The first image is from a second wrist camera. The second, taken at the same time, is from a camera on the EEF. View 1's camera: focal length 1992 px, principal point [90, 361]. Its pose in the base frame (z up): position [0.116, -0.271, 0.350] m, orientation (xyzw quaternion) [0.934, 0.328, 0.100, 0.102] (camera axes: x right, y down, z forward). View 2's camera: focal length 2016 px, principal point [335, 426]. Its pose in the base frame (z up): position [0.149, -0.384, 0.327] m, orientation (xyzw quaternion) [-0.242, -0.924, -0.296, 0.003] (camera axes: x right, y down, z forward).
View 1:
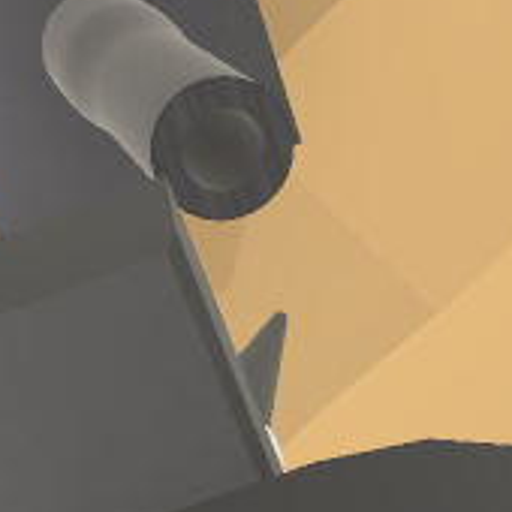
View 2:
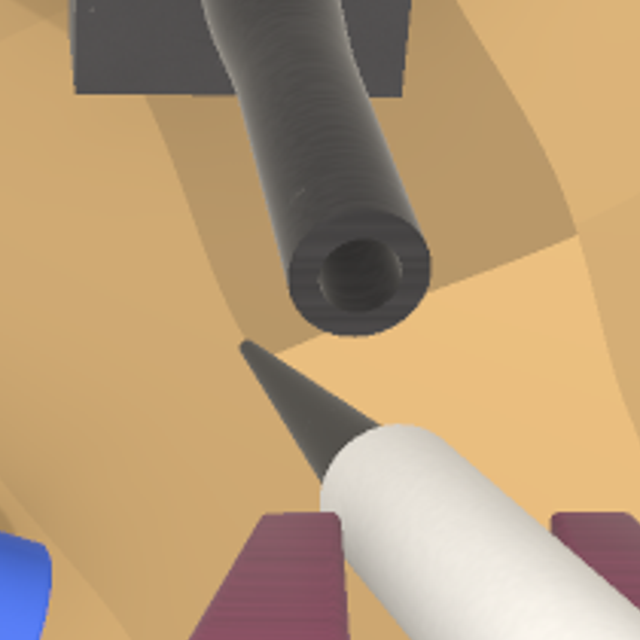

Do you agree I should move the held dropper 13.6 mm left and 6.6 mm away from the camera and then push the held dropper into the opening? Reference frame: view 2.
Not yet. That move goes the wrong way. Tilt the held dropper's rear end 11° left and 15° away from the camera, pivoting on its leading end. Shift the held dropper 13.6 mm right and 6.6 mm away from the camera. Then push it straight in.
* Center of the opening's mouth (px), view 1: [223, 149]
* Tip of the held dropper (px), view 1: [279, 319]
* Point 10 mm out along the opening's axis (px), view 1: [240, 164]
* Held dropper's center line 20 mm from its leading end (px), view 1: [256, 368]
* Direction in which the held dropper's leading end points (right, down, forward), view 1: [0.20, -0.25, 0.95]
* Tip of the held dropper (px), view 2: [247, 347]
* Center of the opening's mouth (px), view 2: [360, 276]
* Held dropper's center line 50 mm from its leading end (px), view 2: [389, 494]
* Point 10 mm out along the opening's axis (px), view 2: [375, 321]
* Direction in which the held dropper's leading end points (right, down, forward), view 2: [-0.26, -0.27, 0.93]
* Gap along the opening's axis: 18.9 mm
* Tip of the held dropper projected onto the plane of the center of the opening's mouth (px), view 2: [227, 258]
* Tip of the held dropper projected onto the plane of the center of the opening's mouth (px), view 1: [244, 279]
